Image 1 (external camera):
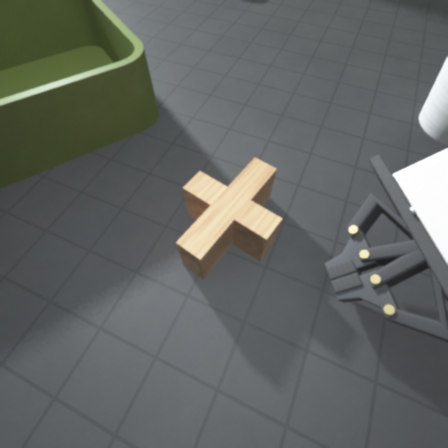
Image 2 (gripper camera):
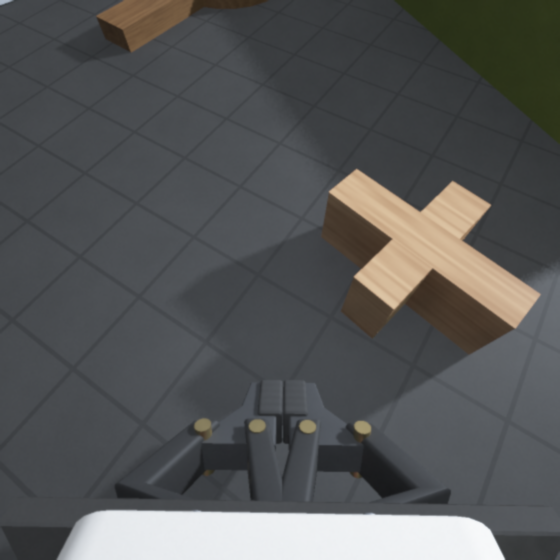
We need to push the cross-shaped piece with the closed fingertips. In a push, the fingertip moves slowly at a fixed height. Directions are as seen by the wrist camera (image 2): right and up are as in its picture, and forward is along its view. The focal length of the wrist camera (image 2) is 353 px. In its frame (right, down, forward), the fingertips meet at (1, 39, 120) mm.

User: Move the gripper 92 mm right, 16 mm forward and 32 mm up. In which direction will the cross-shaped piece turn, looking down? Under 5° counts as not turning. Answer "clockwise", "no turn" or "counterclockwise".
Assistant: counterclockwise
